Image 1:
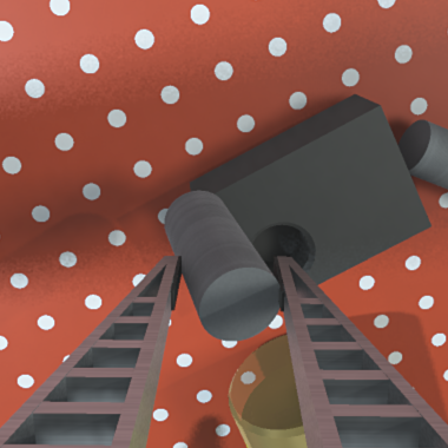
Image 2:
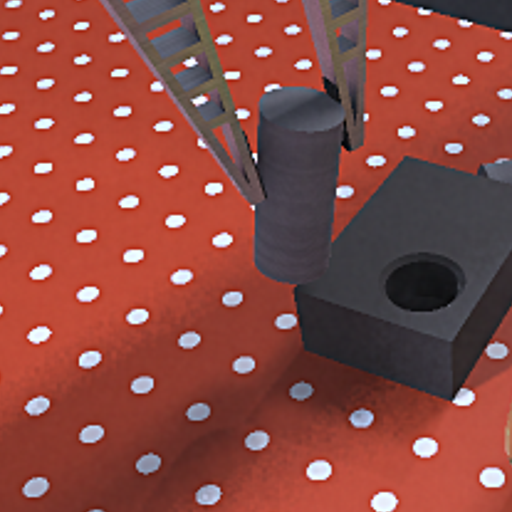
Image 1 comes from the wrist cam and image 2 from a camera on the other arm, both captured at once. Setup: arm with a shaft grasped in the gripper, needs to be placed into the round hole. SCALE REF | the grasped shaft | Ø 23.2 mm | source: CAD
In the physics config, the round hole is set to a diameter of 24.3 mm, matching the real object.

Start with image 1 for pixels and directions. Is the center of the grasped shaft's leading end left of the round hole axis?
Yes
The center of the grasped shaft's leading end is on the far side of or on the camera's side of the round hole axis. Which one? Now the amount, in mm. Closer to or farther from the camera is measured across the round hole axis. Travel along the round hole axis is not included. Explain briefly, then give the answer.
Image 1: tip at [196, 220], round hole at [281, 254]
Image 2: tip at [291, 259], round hole at [422, 281]
Let g be the gap along the axis, d the offset away from image 1's camera, and s the offset to the right in image 1
s ≈ -26.5 mm
In image 1 it looks -23.1 mm out along the axis: 0.48 g + 0.87 d + 0.12 s = -23.1
In image 2 it looks 8.4 mm out along the axis: 0.74 g - 0.43 d + 0.52 s = 8.4
Solving: g = 12.6 mm, d = -29.9 mm
Answer: Camera's side, 29.9 mm
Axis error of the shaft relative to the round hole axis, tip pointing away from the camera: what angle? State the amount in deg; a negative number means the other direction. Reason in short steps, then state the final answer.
Tip at [196, 220]
50 mm back along its center line: [238, 300]
If it were straight, that would be at [205, 292]
The difference has a component of 19.1 px away from the camera
At about 3.28 px/mm, that's 19.1 / 3.28 = 5.8 mm
Its back end leans asin(5.8 / 50) = 7° that way, so its tip points towards the camera
Answer: -7
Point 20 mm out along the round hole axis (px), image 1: [292, 279]
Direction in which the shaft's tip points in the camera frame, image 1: [-0.28, -0.36, 0.89]
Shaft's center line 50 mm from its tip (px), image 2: [301, 115]
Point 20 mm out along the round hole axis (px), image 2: [419, 232]
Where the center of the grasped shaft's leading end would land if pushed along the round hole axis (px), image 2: [296, 289]
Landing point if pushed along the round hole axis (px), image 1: [194, 207]
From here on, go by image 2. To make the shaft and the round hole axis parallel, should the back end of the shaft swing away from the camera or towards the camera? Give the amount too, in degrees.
Towards, 2 deg
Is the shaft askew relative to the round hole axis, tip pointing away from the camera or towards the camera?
Towards
